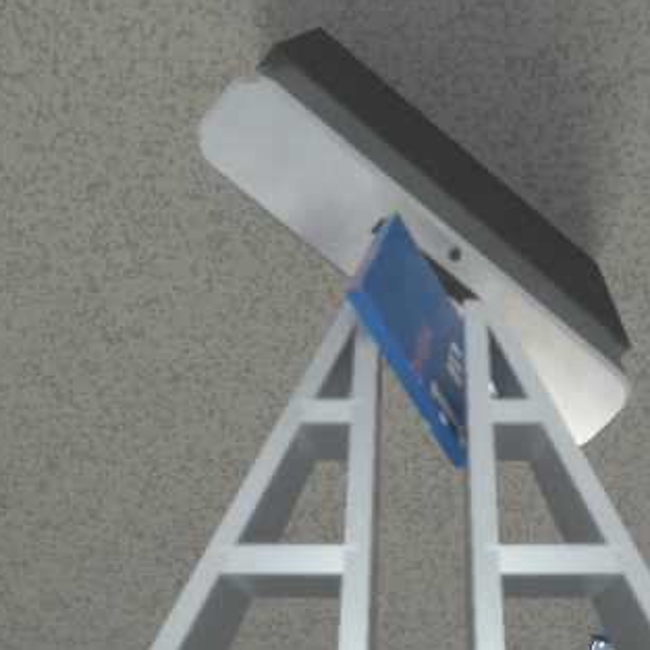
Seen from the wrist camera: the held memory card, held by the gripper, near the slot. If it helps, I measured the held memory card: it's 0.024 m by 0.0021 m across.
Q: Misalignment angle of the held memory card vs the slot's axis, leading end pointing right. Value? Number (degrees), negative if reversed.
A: 2.3
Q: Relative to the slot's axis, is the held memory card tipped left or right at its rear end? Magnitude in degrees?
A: left, 2.3 degrees
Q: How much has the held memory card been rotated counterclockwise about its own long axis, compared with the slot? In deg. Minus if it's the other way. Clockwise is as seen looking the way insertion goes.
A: -19.0
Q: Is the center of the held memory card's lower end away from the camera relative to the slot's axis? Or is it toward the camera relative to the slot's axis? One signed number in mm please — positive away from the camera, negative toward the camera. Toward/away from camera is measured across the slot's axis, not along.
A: -2.3
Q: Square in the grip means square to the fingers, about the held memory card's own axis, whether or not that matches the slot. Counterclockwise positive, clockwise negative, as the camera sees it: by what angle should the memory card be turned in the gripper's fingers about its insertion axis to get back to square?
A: -30.6°
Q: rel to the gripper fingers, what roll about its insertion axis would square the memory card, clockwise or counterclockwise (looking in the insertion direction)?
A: clockwise
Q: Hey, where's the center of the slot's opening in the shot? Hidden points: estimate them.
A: [436, 274]
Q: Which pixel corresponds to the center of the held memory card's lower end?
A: [433, 284]
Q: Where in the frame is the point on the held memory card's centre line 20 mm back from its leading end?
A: [419, 337]
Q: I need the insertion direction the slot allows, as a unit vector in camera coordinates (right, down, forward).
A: [0.06, -0.28, 0.96]
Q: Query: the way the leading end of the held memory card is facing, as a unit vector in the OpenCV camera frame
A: [0.10, -0.25, 0.96]
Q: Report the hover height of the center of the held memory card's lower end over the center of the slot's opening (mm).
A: 10.7 mm
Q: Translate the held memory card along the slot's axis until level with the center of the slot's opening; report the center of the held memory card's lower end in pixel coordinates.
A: [436, 260]
